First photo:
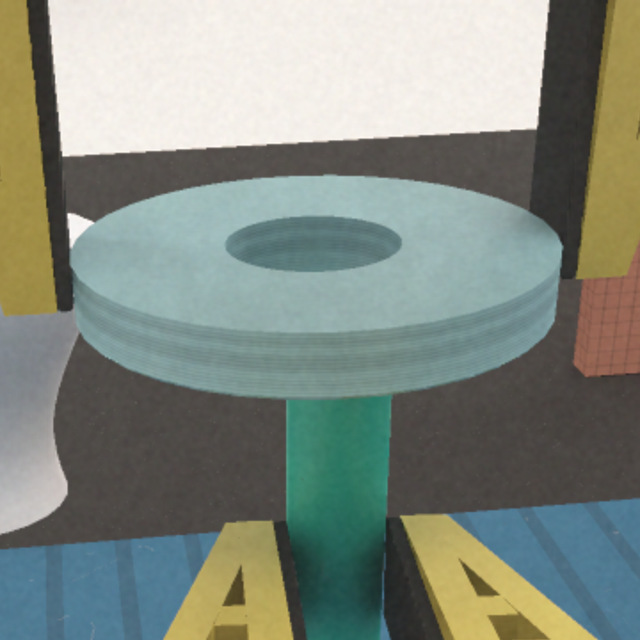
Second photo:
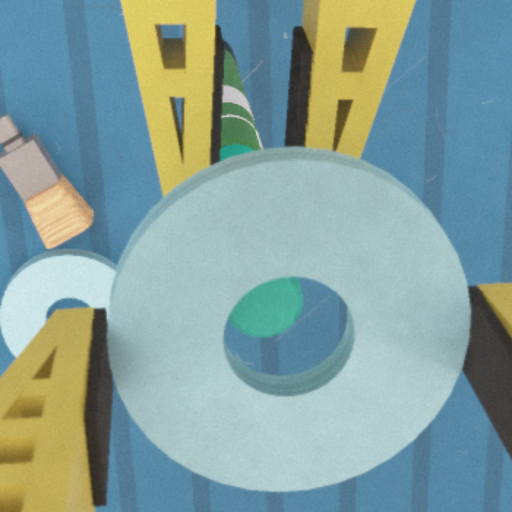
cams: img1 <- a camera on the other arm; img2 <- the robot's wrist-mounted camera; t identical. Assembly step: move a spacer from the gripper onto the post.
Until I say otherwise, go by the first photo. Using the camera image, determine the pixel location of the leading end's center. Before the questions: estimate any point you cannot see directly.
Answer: [312, 304]
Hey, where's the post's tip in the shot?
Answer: [340, 323]
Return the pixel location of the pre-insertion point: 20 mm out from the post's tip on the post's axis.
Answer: [346, 66]
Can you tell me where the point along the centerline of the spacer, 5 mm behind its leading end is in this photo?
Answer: [313, 244]
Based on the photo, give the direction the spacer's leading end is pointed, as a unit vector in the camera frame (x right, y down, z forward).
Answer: [0.03, 0.83, 0.56]
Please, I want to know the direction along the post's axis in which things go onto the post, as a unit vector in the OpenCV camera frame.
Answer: [0.03, 0.83, 0.56]
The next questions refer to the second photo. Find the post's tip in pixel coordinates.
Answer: [264, 303]
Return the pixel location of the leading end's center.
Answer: [284, 318]
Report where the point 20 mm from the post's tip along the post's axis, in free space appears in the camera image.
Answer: [282, 385]
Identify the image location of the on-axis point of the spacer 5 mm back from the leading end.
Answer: [289, 337]
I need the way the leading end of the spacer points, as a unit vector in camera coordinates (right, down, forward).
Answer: [-0.03, -0.47, 0.88]
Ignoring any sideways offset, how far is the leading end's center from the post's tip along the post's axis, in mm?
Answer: 1 mm
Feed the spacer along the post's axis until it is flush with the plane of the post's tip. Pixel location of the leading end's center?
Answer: [282, 314]
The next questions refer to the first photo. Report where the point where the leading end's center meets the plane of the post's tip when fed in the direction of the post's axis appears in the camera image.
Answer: [312, 319]
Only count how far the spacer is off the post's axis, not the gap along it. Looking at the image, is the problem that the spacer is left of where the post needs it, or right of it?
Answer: It's left of it.
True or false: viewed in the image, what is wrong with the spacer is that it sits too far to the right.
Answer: False
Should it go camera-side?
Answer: Yes.
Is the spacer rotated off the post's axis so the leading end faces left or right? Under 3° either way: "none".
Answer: none
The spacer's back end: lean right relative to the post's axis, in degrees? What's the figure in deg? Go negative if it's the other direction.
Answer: 0
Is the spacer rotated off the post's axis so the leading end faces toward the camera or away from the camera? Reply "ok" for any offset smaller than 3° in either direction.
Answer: ok
